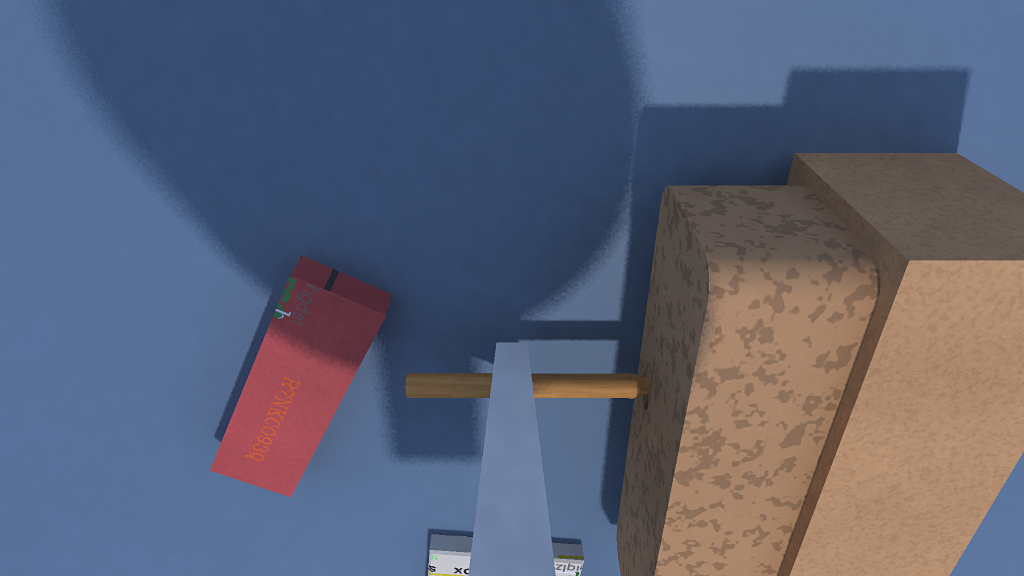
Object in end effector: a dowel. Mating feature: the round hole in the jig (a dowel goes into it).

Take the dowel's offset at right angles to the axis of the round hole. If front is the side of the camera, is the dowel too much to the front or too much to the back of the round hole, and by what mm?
Too much to the front, 3 mm.
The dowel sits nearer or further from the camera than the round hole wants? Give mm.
Nearer, 3 mm.
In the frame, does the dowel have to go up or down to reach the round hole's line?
It has to go down in the frame.
